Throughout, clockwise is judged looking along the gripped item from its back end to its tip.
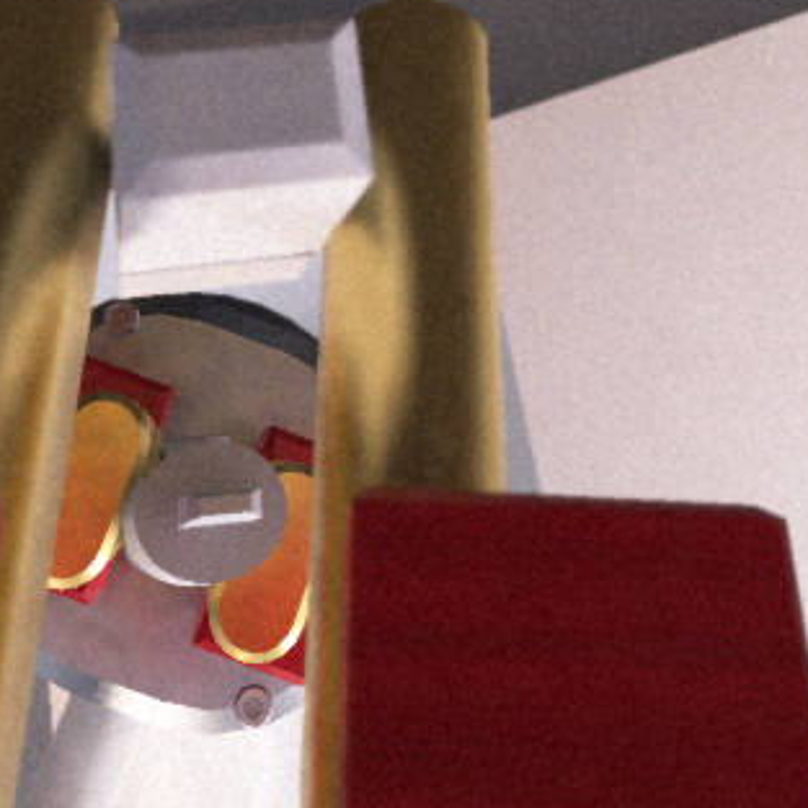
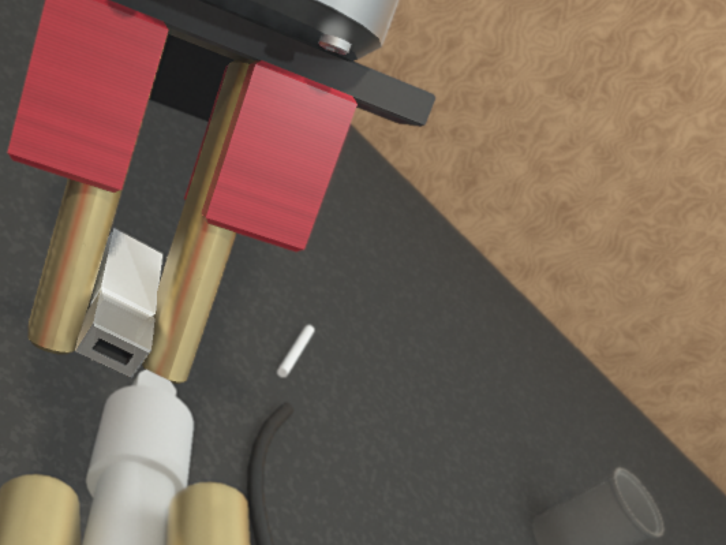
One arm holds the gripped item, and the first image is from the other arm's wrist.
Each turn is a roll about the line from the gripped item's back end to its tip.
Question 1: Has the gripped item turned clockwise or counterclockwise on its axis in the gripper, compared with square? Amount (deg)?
clockwise, 25 degrees
